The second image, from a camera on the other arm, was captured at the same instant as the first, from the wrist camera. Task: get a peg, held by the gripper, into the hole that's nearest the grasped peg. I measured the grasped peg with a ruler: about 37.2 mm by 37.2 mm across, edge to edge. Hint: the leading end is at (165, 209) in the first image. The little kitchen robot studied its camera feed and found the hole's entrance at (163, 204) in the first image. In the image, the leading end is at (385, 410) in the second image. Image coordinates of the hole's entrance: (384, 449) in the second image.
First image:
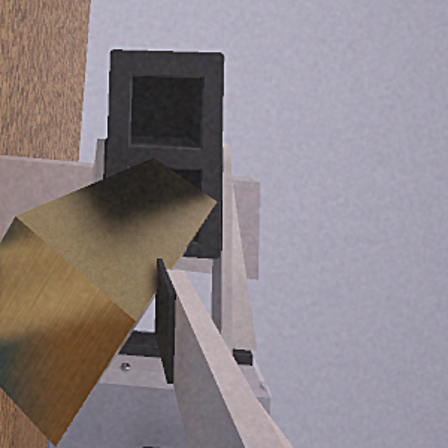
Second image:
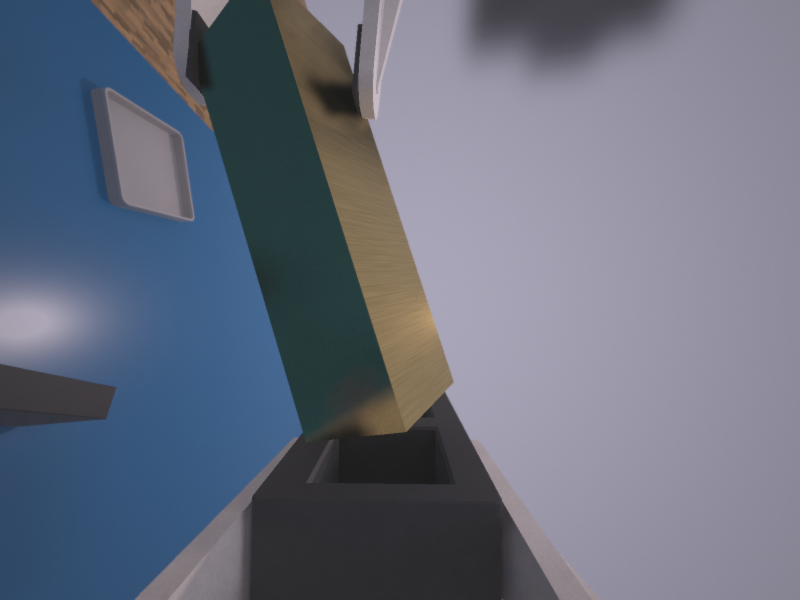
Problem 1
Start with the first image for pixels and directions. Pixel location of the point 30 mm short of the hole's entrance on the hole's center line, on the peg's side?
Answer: (168, 221)
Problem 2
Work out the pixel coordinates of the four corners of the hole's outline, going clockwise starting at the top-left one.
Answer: (129, 167), (200, 170), (198, 242), (127, 237)
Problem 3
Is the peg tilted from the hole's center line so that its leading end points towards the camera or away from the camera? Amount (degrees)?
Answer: Away, 8°
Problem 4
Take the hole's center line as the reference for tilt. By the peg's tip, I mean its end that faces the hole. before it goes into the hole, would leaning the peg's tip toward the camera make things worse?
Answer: no
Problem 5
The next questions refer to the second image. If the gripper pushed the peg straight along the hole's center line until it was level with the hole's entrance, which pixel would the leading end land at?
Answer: (384, 448)
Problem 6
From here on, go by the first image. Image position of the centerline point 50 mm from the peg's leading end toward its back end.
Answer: (136, 235)
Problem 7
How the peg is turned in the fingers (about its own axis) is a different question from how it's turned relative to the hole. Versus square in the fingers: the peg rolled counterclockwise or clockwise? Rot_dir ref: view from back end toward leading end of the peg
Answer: Clockwise
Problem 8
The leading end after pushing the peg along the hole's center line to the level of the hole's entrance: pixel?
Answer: (163, 202)
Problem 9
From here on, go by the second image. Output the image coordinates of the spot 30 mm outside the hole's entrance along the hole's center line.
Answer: (385, 357)
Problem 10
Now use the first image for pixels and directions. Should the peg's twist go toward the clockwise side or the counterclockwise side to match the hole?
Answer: counterclockwise
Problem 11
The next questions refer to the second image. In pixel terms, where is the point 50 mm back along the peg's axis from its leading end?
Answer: (340, 268)
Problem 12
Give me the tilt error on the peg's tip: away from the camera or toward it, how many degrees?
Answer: Toward the camera, 3°
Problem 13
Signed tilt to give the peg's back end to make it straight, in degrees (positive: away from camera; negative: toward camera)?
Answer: -3°
